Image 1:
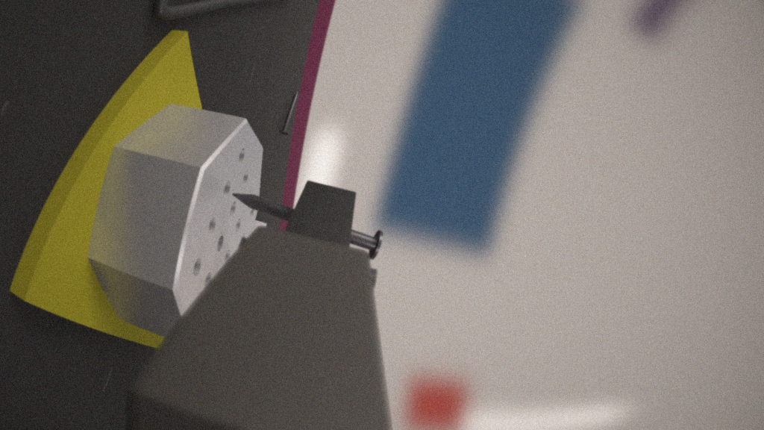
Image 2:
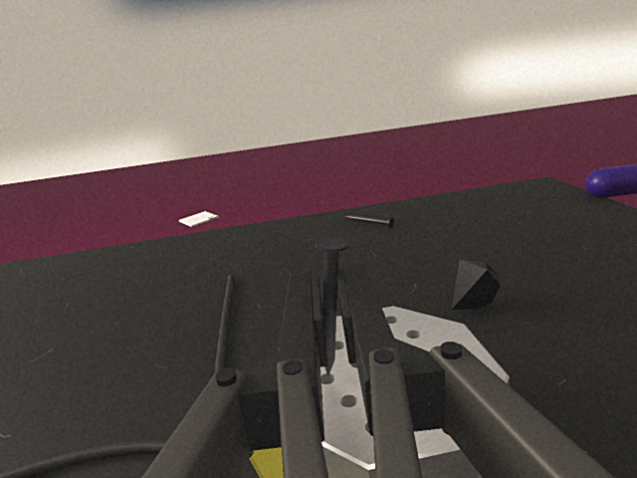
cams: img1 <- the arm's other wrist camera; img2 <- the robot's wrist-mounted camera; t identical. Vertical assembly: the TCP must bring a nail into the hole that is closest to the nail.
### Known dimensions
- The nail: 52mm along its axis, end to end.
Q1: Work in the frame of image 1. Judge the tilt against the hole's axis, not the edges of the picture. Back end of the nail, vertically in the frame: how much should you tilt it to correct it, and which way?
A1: 6°, up
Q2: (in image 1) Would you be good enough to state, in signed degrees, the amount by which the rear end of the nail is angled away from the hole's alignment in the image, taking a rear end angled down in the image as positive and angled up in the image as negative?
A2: +6°
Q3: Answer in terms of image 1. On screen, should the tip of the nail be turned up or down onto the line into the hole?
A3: down
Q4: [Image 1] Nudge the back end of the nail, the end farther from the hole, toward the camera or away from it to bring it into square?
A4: Toward the camera
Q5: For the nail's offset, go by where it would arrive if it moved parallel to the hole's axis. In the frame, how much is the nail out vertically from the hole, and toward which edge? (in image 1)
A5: 1 mm, toward the bottom edge
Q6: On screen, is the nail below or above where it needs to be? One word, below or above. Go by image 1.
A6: below
